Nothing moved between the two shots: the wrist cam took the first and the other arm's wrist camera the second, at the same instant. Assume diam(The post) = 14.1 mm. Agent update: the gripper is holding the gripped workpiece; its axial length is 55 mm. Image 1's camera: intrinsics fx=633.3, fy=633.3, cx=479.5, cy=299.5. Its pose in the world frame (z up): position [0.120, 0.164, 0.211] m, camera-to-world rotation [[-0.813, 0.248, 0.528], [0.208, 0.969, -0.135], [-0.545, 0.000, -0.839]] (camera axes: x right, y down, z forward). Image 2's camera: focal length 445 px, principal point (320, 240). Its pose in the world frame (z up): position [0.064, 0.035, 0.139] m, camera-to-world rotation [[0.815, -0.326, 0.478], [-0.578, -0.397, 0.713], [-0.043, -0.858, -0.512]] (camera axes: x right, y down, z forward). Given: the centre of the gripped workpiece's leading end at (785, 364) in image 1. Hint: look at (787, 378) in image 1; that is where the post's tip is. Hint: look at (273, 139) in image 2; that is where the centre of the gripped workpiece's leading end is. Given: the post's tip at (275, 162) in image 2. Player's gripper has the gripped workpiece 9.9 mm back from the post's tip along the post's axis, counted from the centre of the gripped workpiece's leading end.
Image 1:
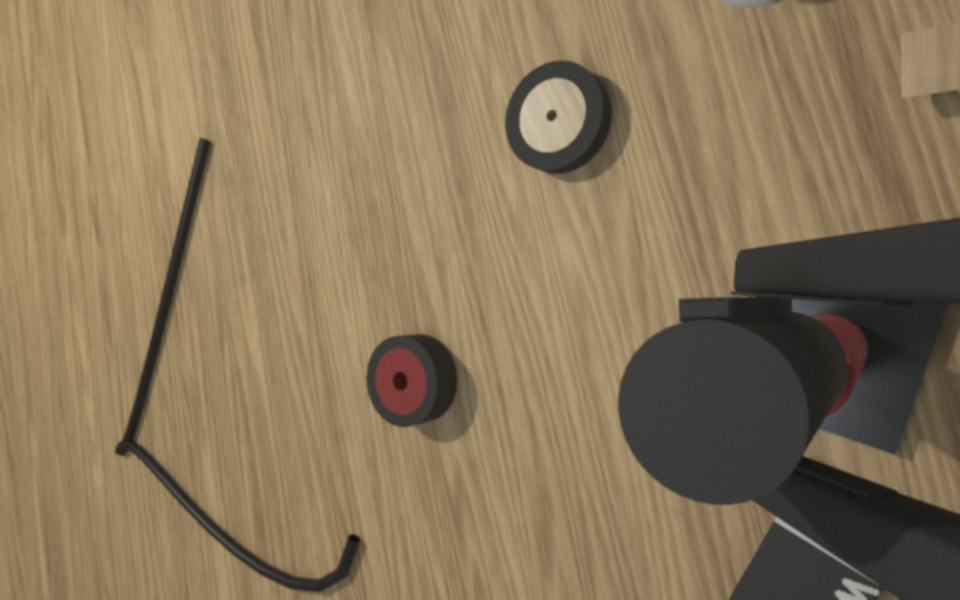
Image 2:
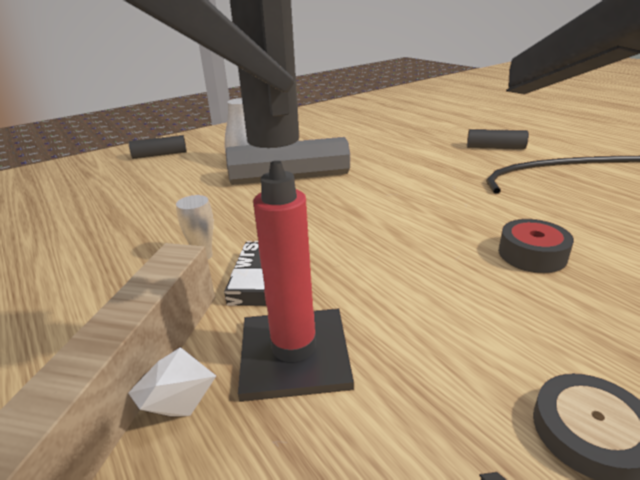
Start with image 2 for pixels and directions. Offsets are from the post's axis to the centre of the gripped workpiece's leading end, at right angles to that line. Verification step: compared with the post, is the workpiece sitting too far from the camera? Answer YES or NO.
NO

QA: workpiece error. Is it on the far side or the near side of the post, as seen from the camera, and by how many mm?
Near side, 3.7 mm

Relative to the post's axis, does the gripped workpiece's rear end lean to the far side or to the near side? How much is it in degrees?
Far side, 0.2 deg

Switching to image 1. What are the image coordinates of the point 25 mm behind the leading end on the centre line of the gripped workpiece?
(759, 379)

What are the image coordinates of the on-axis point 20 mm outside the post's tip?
(770, 391)

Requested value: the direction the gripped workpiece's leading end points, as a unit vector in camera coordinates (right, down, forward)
[0.55, 0.00, 0.83]

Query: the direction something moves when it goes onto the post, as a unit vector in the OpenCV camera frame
[0.54, 0.00, 0.84]

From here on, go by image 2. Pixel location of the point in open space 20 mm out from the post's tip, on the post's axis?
(270, 108)

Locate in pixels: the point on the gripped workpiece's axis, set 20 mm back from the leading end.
(267, 81)

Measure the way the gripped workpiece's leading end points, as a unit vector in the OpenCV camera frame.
[0.04, 0.86, 0.51]

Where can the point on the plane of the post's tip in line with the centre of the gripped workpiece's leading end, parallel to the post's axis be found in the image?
(275, 165)

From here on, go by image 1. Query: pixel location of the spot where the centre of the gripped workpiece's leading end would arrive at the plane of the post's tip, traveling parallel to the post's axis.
(793, 360)
